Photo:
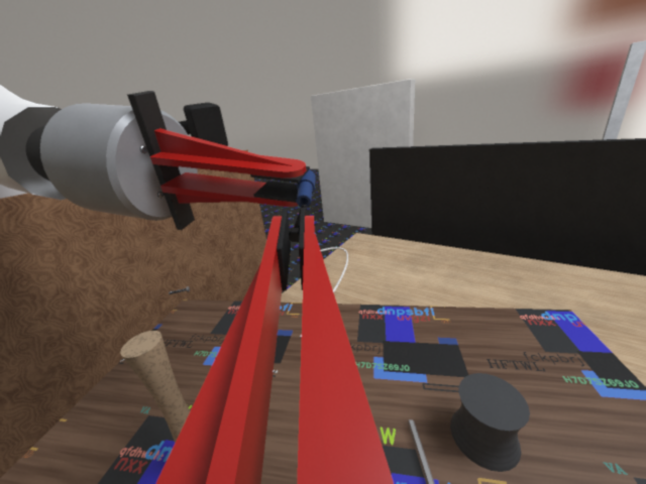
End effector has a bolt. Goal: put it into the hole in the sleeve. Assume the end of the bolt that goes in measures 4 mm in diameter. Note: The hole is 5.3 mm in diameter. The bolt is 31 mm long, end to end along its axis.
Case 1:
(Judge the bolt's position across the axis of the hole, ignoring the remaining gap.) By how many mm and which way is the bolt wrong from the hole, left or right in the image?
0.9 mm right

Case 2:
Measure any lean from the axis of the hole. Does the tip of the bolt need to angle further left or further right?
Further left

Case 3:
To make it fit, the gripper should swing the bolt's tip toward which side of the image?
Left
